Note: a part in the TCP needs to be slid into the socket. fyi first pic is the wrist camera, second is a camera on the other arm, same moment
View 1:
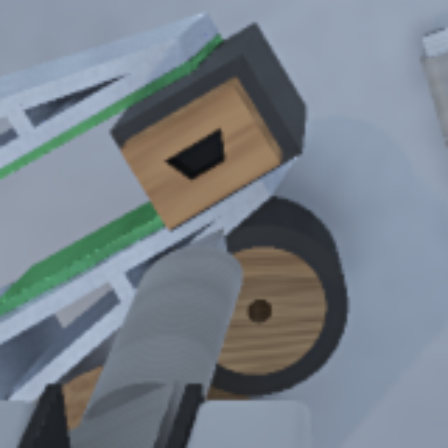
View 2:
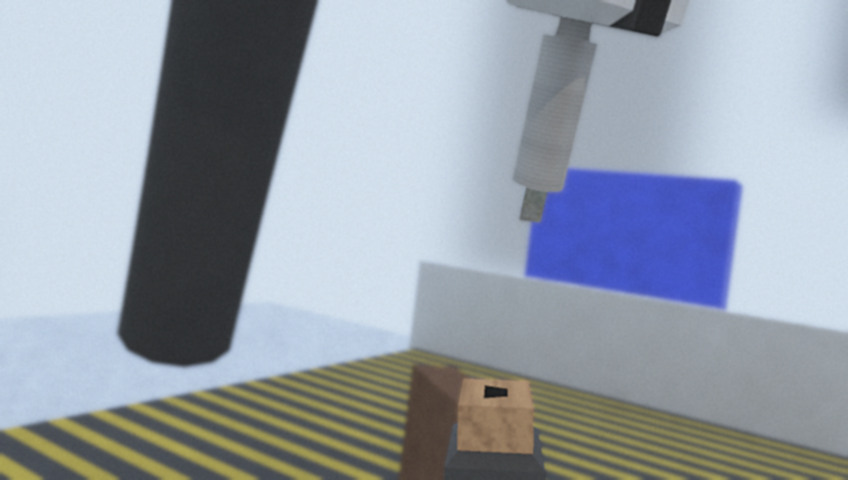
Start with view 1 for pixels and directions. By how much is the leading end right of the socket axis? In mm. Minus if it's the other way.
2

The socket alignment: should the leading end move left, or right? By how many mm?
left, 2 mm

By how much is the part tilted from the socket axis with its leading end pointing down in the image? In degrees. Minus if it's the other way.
-17

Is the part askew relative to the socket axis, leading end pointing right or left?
right

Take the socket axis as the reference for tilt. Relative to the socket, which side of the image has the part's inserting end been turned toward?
Right
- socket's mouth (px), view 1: [200, 157]
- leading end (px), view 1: [201, 254]
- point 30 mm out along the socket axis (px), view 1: [168, 234]
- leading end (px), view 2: [529, 217]
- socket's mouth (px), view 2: [495, 392]
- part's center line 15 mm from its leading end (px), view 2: [555, 102]
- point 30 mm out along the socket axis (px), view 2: [499, 164]
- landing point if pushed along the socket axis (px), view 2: [526, 393]
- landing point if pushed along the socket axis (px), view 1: [221, 191]
